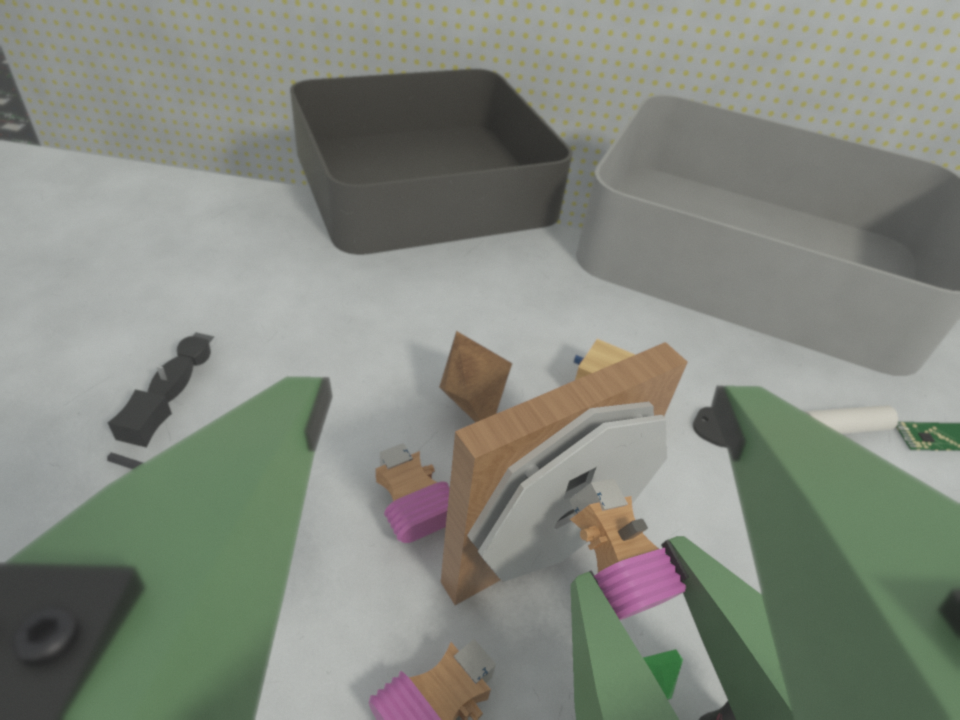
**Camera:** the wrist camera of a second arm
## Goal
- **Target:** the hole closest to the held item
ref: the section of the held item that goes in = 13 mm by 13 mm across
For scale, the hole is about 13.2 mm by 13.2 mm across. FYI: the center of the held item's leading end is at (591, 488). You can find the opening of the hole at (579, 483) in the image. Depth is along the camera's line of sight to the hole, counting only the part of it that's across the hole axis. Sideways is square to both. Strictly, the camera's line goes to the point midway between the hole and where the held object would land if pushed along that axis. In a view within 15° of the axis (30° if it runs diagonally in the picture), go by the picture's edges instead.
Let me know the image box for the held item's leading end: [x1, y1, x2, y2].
[570, 478, 612, 498]
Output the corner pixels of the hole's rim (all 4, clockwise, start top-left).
(568, 480), (596, 466), (589, 486), (562, 501)
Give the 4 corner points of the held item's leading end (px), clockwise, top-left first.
(570, 498), (590, 482), (612, 478), (592, 494)
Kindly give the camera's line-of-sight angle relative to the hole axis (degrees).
68.7
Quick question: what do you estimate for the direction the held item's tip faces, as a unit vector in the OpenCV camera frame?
[-0.38, -0.80, 0.46]
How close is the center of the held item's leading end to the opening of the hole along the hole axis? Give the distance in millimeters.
6 mm
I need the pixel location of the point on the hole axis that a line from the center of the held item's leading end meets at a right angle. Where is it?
(588, 495)
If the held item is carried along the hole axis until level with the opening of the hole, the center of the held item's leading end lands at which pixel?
(582, 477)
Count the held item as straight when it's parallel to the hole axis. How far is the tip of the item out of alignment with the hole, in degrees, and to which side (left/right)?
12.8 degrees, right
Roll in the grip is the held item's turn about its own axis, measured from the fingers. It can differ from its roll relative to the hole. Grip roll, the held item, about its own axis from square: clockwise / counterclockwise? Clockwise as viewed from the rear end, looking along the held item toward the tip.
clockwise
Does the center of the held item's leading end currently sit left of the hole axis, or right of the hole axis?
right
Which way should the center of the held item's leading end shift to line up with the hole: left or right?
left
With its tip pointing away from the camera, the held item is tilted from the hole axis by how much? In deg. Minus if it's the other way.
-6.6
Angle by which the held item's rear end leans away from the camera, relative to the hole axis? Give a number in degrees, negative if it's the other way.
+6.6
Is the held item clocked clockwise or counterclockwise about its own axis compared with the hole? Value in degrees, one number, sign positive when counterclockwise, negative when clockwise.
-22.5
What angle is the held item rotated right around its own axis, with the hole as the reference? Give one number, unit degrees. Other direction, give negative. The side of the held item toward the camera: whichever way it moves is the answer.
+22.5
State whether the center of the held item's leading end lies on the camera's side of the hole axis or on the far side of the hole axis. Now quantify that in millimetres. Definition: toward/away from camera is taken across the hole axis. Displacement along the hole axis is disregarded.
3 mm to the camera's side
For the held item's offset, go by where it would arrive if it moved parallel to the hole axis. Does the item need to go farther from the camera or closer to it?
Farther from the camera, by 3 mm.
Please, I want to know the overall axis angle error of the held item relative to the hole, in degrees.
14.4
